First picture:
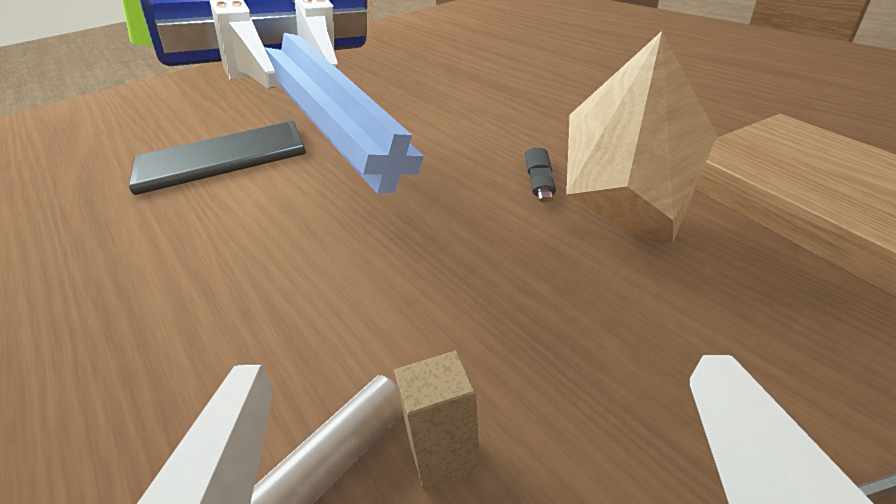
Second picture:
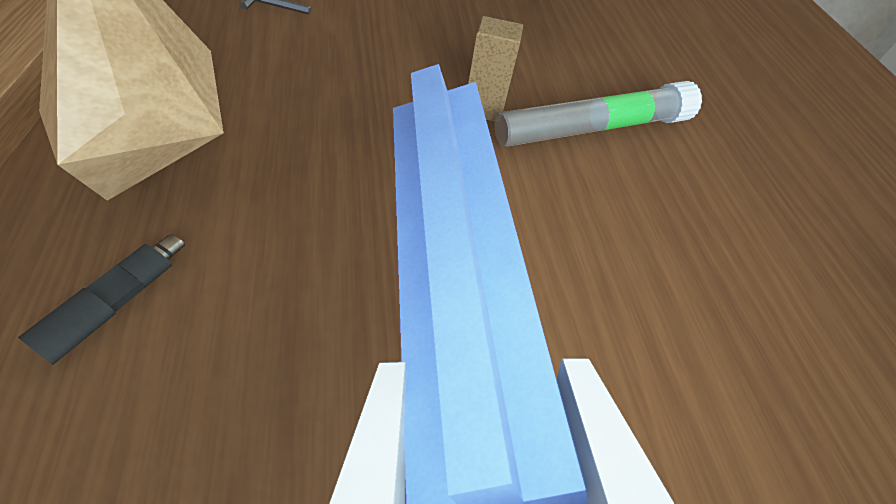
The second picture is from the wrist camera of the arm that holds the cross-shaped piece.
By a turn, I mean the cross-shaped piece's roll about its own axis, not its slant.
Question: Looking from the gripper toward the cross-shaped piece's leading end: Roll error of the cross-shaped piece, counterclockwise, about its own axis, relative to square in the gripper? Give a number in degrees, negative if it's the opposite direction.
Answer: 16

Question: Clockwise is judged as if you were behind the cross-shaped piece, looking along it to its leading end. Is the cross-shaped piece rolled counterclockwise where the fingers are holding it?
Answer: Yes
